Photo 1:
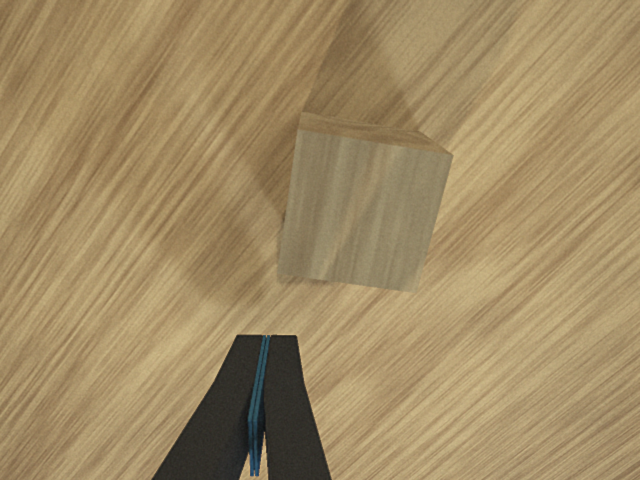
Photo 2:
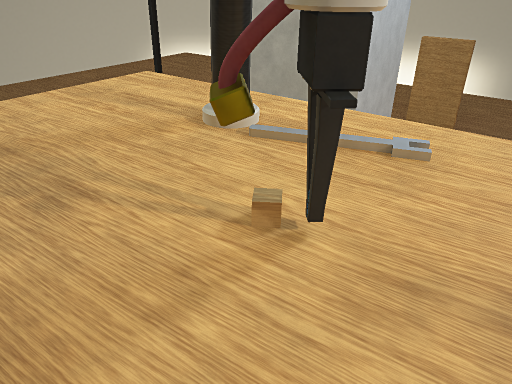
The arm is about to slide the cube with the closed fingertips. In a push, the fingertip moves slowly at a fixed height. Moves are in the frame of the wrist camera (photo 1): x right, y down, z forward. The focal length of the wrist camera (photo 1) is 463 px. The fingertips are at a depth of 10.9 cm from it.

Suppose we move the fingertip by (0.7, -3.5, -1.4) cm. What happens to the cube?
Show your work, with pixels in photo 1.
The push goes from (267, 358) to (293, 208).
In photo 1, it goes mostly up.
The center of mass is at (355, 196).
The push's line passes left of the center of mass.
Pushing up, left of the center of mass, turns it clockwise.
Answer: It slides, and turns clockwise by about 25° (seen from above).
